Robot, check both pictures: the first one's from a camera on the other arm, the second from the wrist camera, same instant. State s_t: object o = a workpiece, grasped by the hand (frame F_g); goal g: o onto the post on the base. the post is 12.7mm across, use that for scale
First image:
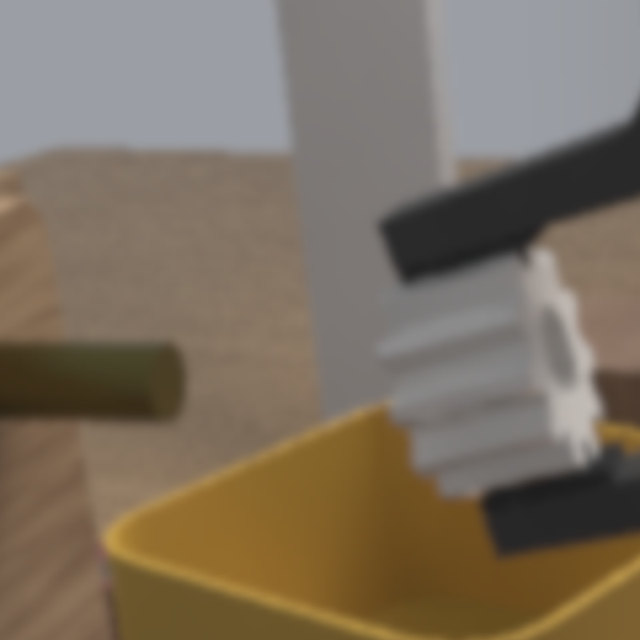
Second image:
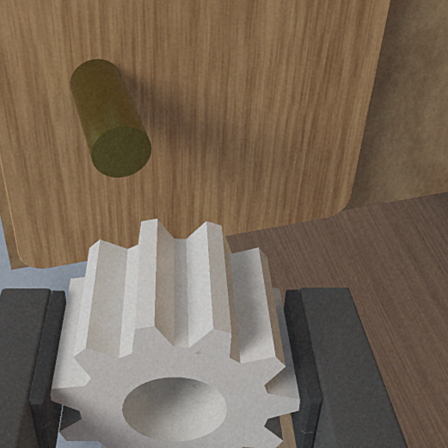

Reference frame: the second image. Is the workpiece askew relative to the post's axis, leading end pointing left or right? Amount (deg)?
Right, 14°
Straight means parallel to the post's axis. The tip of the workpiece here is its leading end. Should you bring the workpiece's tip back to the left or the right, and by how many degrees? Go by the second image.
The left, 14°
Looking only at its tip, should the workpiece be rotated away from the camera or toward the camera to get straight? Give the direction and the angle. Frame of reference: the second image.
Toward the camera, 5°
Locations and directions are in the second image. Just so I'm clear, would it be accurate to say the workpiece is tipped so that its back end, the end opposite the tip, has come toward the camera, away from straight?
Yes
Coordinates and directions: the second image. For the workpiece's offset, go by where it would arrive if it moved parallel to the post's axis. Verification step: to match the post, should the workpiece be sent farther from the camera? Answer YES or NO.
NO
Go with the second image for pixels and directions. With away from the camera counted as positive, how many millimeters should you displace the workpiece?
-0.7 mm
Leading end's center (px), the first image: (427, 387)
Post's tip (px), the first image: (169, 382)
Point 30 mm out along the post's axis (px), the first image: (352, 384)
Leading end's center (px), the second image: (174, 299)
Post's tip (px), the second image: (121, 152)
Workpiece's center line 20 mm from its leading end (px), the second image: (174, 406)
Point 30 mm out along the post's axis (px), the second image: (156, 248)
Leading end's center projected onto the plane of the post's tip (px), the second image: (121, 155)
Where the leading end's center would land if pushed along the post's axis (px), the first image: (167, 384)
